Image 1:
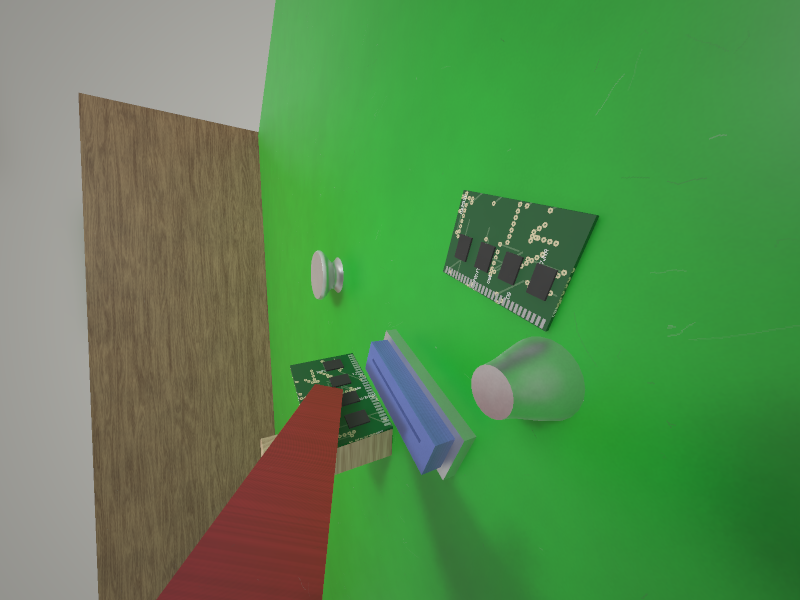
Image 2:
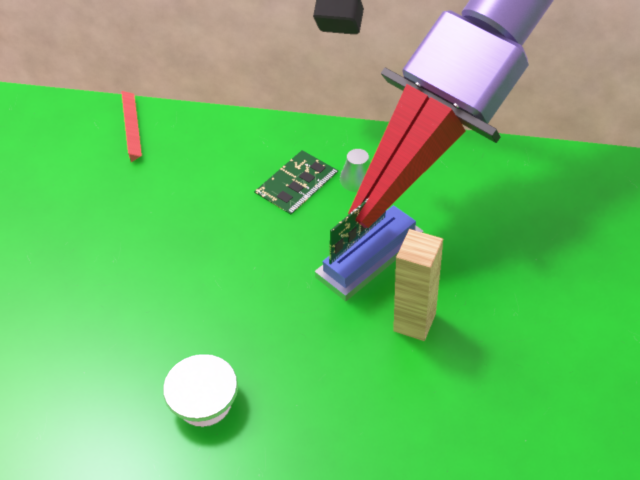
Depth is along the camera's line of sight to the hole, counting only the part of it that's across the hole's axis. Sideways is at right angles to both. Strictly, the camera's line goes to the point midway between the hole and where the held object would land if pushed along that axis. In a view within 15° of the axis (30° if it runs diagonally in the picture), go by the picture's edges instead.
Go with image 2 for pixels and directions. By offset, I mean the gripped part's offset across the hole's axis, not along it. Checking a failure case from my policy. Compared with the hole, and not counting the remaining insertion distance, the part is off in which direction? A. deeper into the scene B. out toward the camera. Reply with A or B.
B
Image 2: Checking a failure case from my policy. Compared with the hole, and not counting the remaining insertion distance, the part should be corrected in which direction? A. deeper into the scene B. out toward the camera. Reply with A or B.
A
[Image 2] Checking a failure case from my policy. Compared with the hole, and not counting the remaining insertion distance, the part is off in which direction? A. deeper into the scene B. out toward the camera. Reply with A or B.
B
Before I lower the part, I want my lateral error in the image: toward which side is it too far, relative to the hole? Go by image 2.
The left.
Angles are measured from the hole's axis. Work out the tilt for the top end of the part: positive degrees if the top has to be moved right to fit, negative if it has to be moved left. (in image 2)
-3°
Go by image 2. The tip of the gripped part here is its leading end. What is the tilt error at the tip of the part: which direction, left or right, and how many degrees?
Left, 3°
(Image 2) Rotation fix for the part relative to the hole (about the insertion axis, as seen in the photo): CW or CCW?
CW
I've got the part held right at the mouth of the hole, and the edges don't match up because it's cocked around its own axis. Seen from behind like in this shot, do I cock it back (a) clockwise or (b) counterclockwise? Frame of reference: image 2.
a
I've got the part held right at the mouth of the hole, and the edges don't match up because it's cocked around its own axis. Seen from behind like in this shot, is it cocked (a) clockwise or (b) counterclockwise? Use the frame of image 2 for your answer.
b
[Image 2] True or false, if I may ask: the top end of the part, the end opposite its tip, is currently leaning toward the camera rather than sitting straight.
True
